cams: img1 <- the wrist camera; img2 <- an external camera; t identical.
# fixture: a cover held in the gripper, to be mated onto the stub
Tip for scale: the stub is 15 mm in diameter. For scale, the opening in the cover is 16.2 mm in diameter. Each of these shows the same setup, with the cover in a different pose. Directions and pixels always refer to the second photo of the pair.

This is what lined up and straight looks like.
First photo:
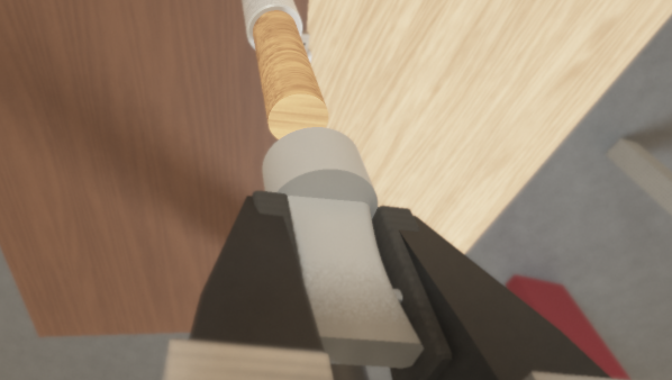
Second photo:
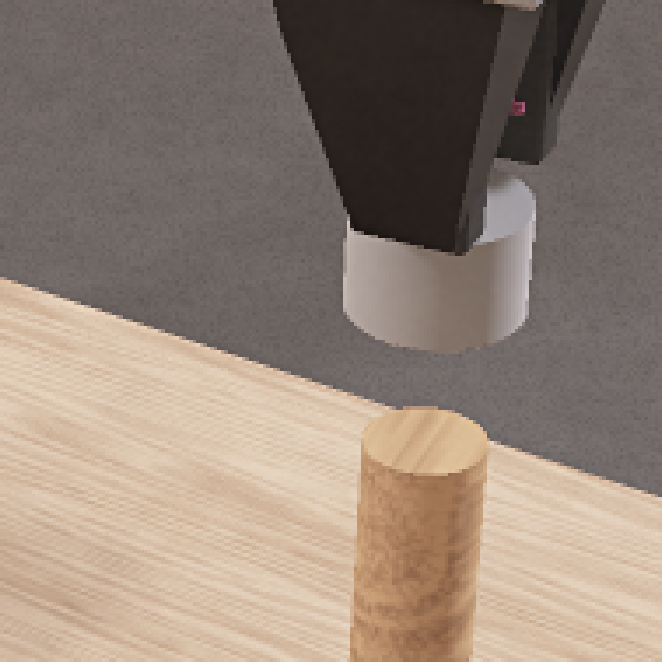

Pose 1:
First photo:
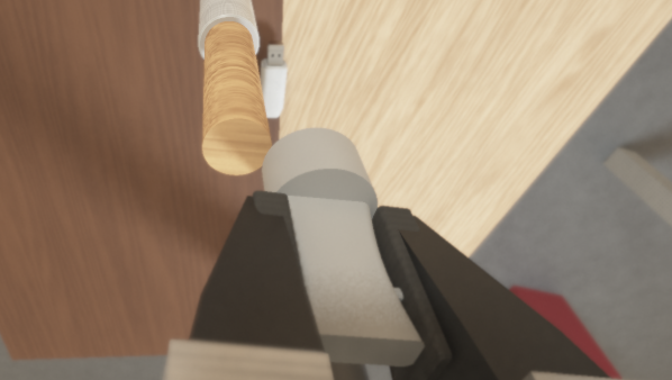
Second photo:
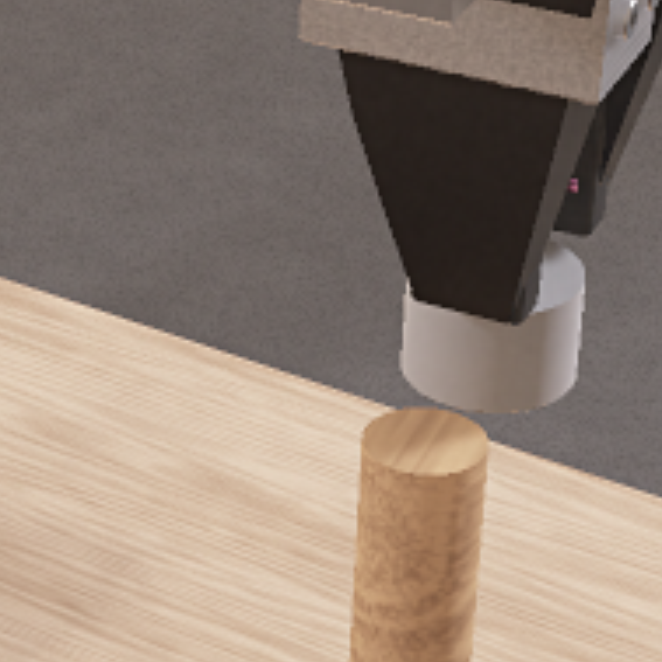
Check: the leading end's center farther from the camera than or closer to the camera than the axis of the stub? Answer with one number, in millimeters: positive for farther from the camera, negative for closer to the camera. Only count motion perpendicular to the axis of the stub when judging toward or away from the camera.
+15
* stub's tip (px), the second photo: (425, 440)
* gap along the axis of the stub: 1 mm

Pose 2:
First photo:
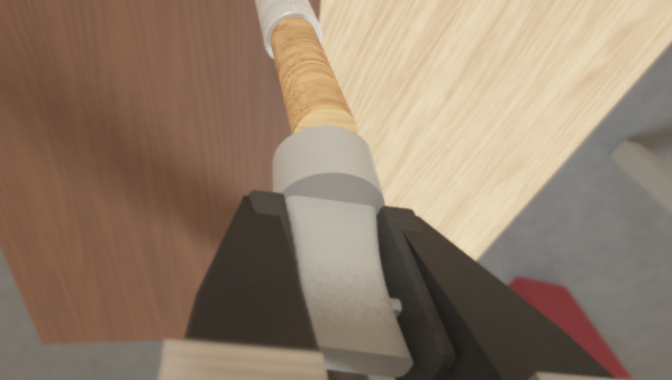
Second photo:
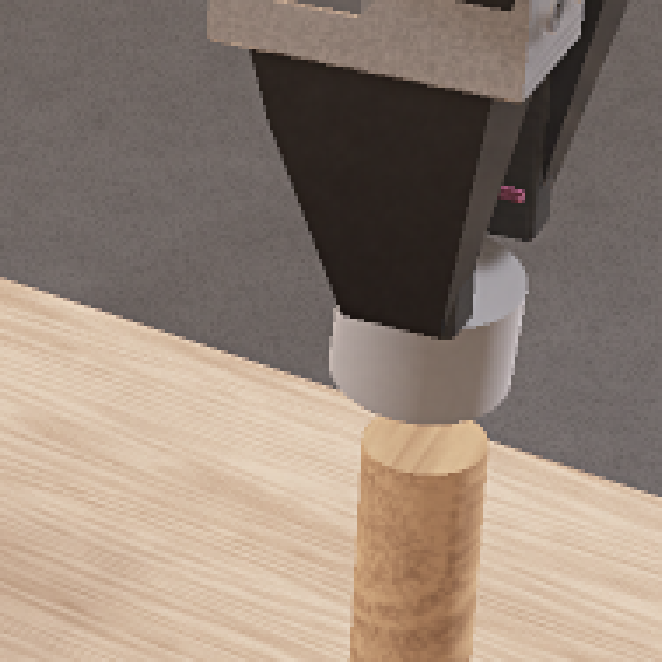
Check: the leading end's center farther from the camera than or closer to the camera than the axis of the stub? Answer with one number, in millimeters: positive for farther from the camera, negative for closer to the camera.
-3
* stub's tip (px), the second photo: (425, 440)
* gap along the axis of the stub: 11 mm

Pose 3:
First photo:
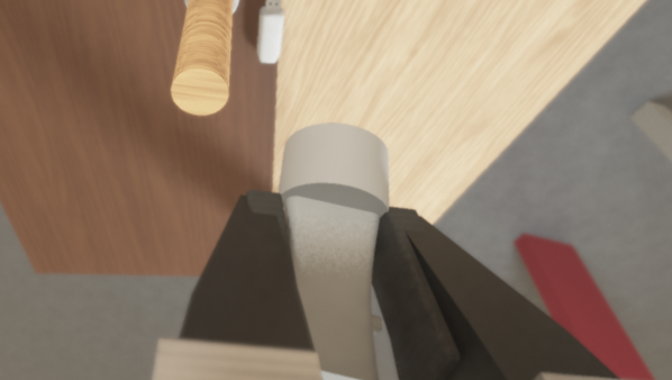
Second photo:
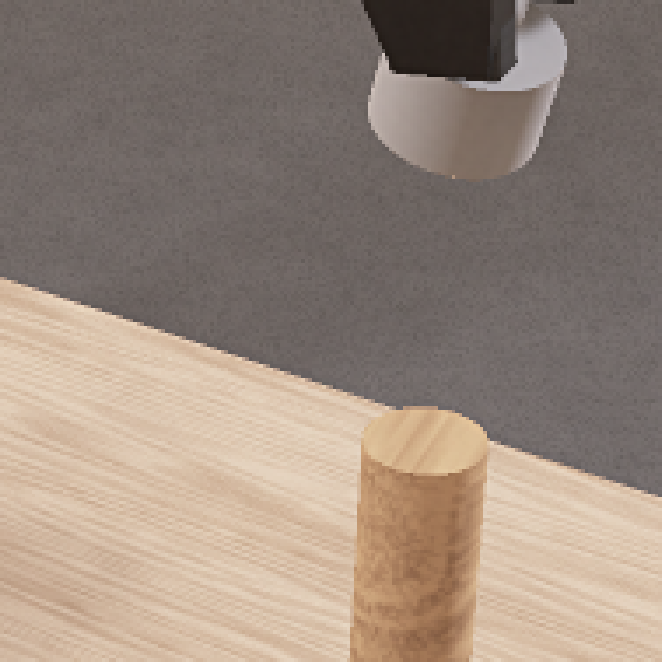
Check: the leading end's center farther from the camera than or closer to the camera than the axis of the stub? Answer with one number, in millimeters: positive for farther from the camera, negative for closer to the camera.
+31
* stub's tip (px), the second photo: (425, 440)
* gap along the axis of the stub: 27 mm

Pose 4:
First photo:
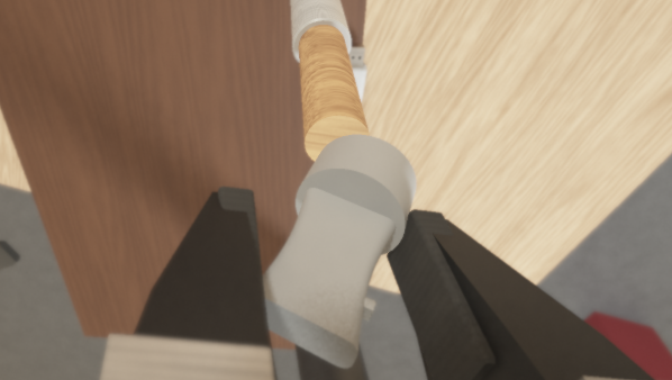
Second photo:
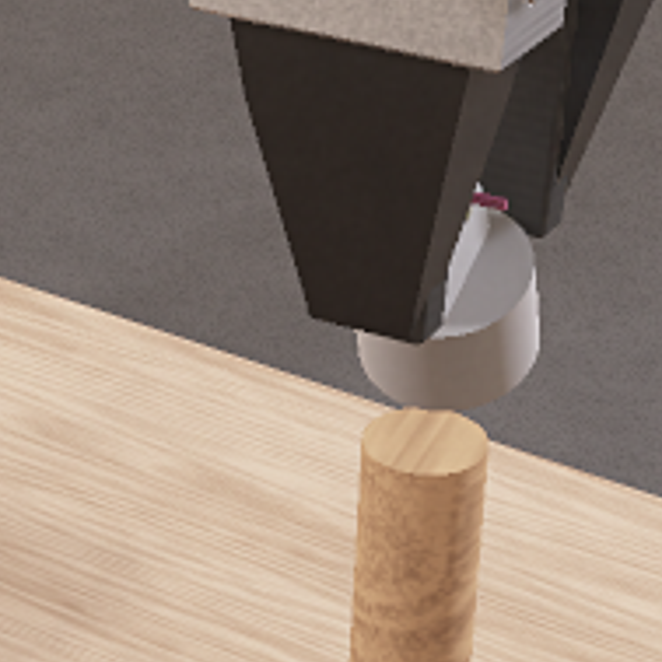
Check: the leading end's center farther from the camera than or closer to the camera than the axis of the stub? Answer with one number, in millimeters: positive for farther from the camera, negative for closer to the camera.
+5
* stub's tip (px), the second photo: (425, 440)
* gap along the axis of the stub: 11 mm

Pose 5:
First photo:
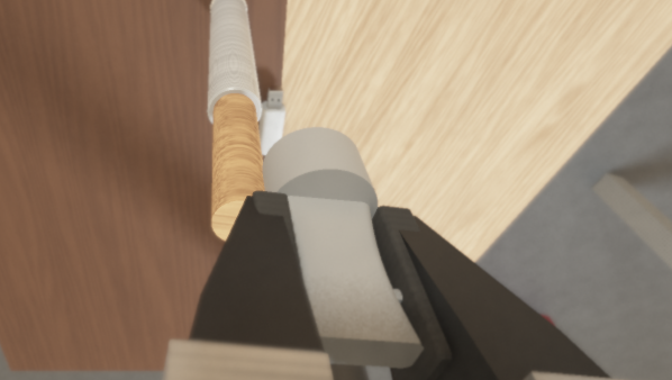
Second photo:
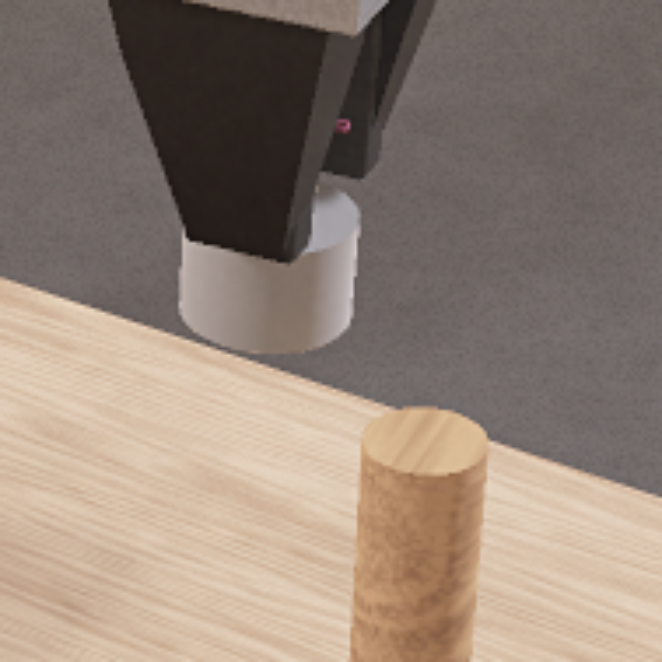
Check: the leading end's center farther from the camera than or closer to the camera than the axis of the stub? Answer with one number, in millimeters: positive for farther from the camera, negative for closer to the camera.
+18
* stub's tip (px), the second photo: (425, 440)
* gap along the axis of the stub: 6 mm
